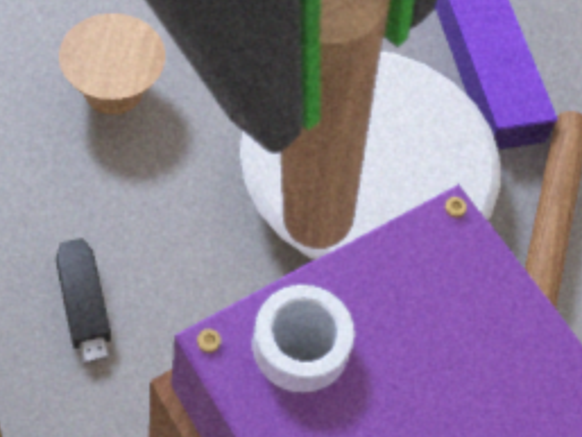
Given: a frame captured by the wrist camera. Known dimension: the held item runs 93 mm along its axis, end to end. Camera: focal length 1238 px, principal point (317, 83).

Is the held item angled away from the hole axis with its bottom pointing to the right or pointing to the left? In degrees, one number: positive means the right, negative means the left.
3
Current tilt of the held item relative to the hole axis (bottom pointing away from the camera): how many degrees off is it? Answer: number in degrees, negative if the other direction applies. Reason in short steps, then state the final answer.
Bottom at (318, 213)
50 mm back along its center line: (324, 119)
If it were straight, that would be at (358, 56)
The difference has a component of 64.2 px nearer to the camera
At about 5.43 px/mm, that's 64.2 / 5.43 = 11.8 mm
Its rear end leans asin(11.8 / 50) = 14° that way, so its bottom points further from the camera
So: 14
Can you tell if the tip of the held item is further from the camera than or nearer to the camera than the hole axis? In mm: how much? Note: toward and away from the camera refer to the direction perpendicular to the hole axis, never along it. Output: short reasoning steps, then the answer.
Bottom at (318, 213), hole at (305, 330)
Gap along the axis ≈ 46.5 mm
Pushed straight in, it lands at (292, 316)
Its miss has a component of 9.3 px further from the camera
Scale that way ≈ 4.3 px/mm
Offset = 9.3 / 4.3 = 2.2 mm
So: further, 2.2 mm
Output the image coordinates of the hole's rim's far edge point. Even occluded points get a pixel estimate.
(312, 300)
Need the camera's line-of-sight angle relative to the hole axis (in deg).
24°
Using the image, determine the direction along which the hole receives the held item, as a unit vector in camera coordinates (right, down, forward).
[-0.12, 0.56, 0.82]
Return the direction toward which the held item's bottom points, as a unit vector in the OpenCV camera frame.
[-0.02, 0.38, 0.93]
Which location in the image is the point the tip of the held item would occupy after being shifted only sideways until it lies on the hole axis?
(333, 228)
